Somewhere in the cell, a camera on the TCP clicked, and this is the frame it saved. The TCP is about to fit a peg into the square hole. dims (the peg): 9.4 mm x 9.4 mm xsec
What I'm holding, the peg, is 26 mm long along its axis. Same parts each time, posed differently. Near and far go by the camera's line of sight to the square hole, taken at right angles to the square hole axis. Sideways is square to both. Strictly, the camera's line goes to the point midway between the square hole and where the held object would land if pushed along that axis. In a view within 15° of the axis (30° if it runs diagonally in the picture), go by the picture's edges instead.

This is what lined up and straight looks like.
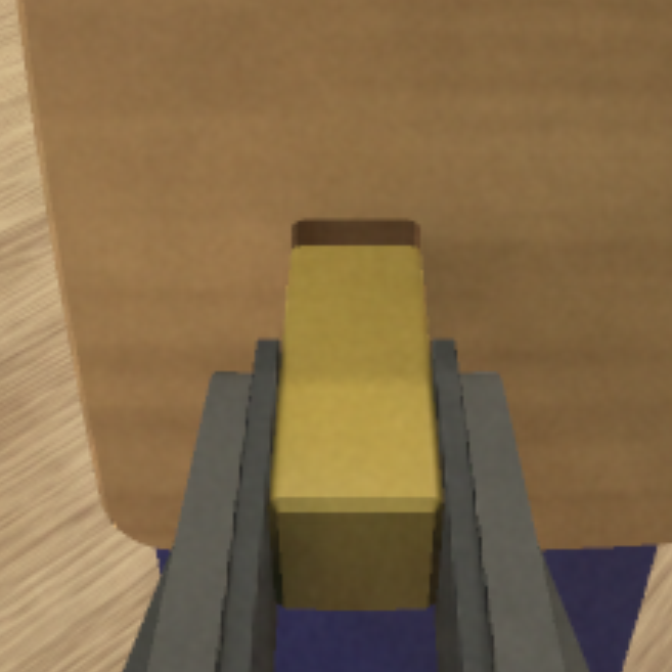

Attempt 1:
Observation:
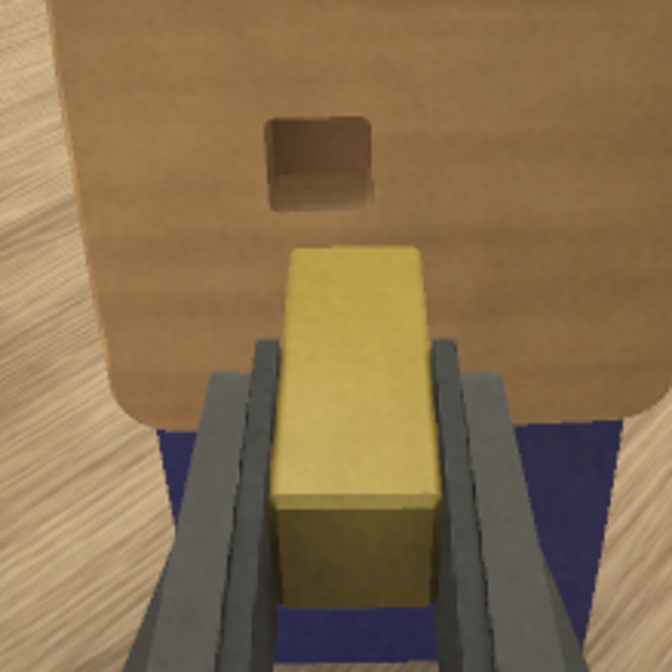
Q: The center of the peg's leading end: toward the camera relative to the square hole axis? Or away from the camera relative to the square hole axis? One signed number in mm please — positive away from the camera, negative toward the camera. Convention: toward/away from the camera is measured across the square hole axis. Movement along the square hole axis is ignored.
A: -0.2
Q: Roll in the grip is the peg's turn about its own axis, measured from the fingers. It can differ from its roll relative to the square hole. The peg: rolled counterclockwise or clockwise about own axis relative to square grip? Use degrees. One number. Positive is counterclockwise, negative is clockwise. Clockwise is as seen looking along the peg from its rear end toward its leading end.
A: +1
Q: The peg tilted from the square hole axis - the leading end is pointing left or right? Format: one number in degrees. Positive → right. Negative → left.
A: 0
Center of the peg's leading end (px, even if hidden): [356, 297]

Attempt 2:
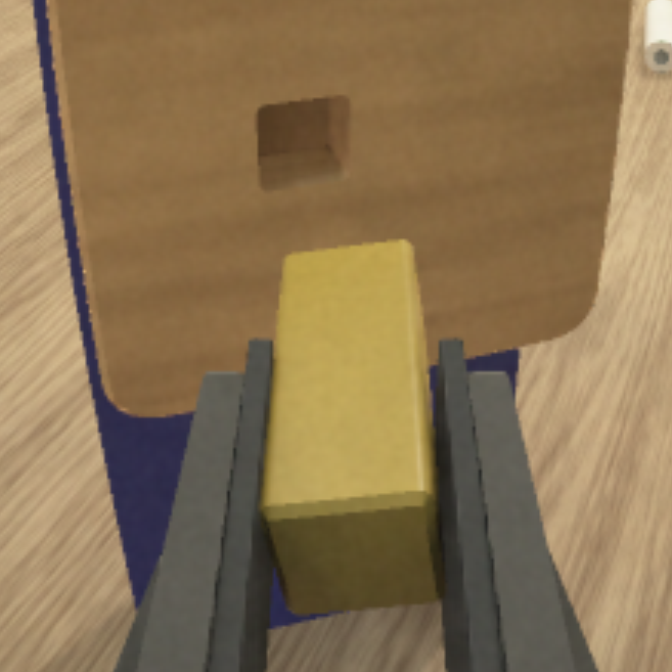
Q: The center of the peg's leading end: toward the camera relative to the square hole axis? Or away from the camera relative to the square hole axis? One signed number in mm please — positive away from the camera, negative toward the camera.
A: -4.6
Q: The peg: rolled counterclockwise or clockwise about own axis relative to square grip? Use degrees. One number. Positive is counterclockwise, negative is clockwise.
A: +9
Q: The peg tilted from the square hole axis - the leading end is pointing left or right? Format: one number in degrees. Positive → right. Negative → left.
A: +16
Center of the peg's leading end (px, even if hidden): [355, 295]

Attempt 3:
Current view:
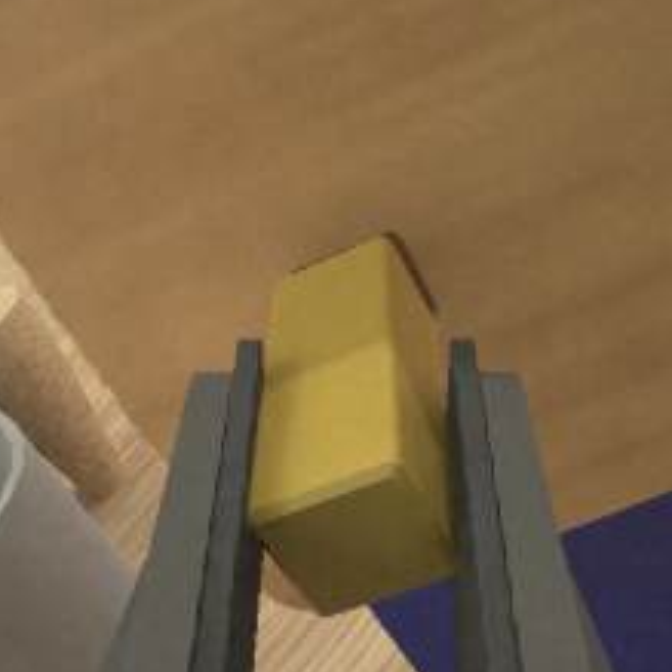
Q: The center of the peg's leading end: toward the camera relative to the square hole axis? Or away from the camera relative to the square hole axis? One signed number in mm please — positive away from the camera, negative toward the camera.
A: -1.8
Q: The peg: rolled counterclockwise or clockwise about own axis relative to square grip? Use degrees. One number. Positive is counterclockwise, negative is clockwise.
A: +26
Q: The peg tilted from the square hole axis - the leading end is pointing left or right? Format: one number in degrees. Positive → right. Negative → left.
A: +1
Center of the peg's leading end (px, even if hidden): [356, 304]

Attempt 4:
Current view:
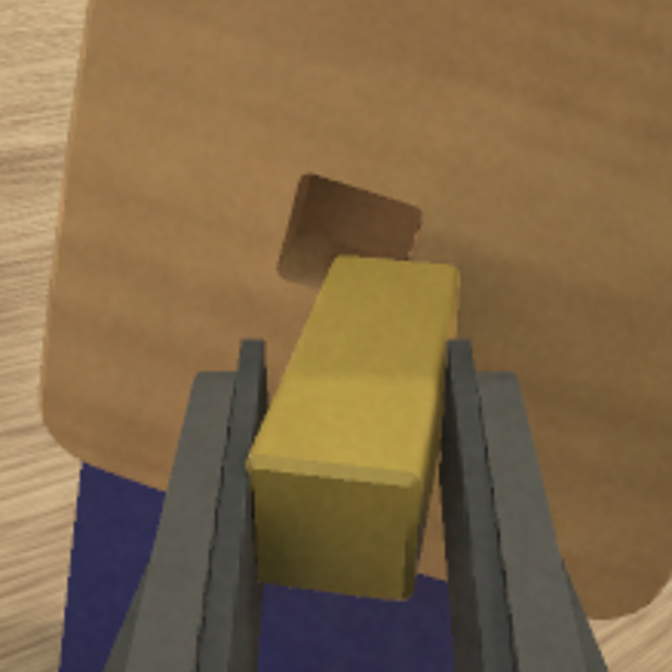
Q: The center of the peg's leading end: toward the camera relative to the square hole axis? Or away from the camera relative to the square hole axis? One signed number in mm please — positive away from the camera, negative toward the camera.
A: +2.6
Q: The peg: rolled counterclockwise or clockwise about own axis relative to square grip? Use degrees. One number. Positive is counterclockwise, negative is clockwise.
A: -1
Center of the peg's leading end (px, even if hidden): [395, 313]

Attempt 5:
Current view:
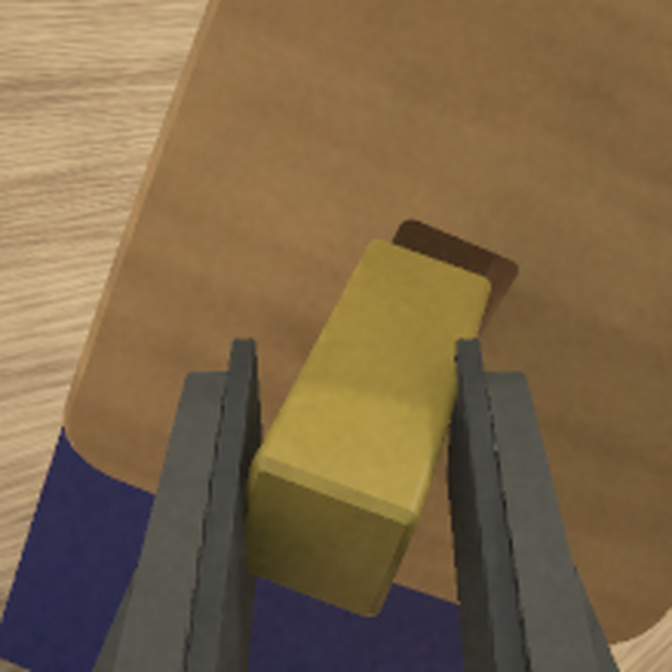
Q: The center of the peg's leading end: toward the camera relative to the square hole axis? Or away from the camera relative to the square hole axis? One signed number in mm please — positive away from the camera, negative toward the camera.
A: +0.2
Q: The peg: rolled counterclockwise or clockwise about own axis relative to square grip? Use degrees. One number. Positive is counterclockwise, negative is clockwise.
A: -15
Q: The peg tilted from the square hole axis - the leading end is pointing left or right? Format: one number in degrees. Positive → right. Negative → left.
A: +9
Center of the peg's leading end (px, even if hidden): [416, 306]

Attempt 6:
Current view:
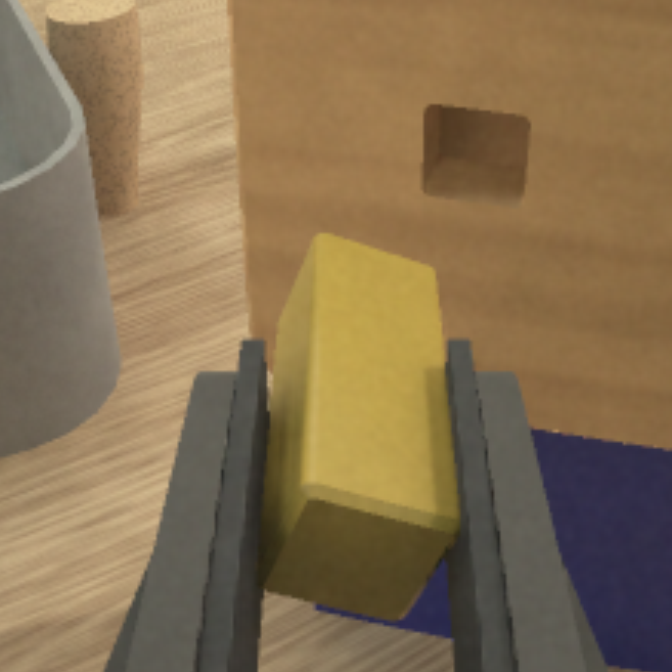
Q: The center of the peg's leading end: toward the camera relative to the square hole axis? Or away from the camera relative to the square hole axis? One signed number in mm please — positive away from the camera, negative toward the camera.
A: +1.4
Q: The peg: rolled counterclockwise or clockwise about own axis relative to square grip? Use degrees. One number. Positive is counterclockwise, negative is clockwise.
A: -21
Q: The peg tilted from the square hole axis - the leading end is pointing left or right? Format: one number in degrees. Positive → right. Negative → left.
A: -14
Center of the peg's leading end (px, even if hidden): [355, 295]

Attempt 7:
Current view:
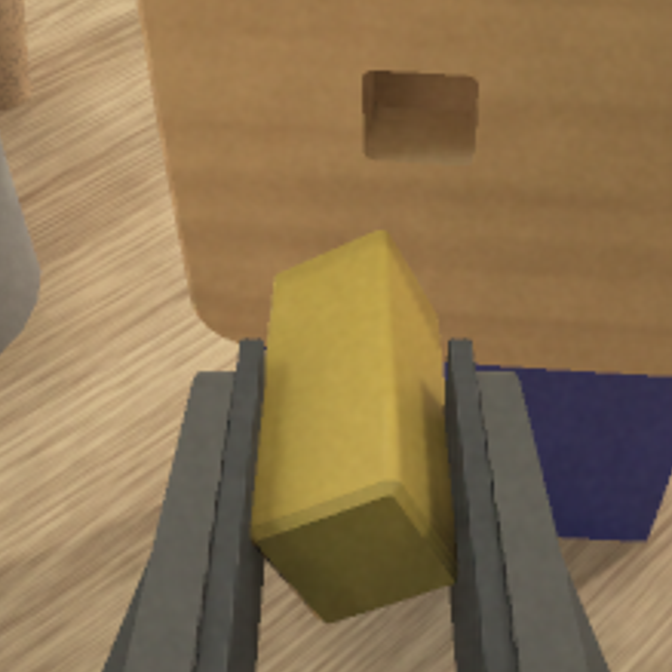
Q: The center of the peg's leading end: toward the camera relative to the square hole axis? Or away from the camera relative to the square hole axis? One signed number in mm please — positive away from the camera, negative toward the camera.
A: +2.9
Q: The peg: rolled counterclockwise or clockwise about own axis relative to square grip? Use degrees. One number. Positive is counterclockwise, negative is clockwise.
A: +27
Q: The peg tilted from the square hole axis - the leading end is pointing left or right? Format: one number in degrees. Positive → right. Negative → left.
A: -6
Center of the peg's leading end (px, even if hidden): [356, 295]
